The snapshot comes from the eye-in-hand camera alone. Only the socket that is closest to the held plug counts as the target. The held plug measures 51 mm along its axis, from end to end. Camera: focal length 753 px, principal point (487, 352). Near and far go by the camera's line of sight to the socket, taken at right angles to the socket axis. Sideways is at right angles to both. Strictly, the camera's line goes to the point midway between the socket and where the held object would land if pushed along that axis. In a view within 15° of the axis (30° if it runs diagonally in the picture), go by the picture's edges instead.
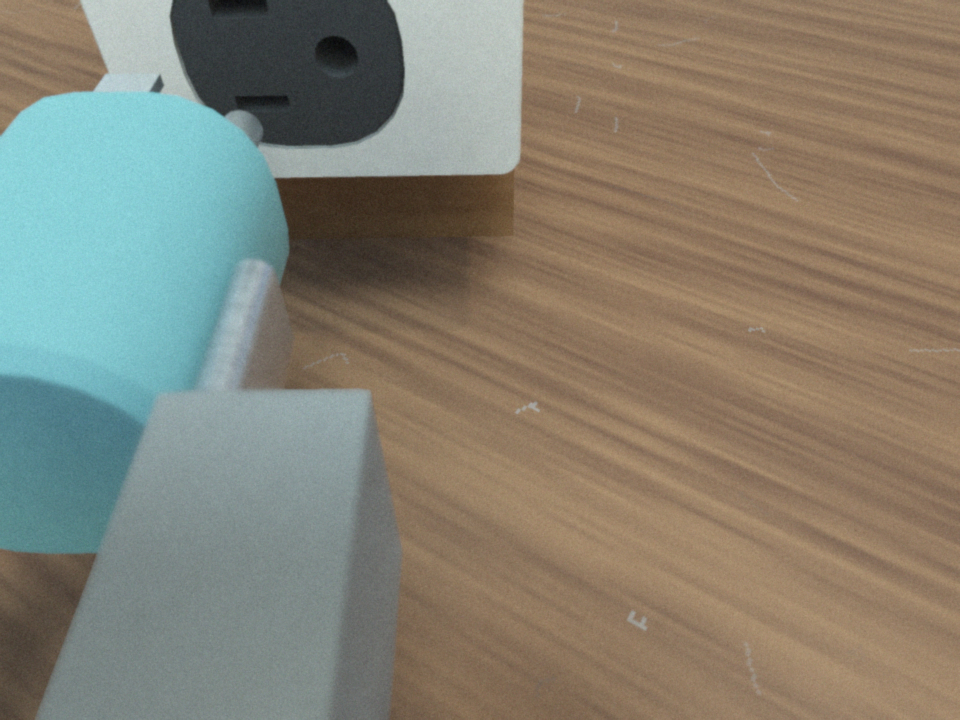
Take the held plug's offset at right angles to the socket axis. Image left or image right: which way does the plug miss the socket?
Image left

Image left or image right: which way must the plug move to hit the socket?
Image right

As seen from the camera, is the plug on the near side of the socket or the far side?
far

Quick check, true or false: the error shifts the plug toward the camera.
False
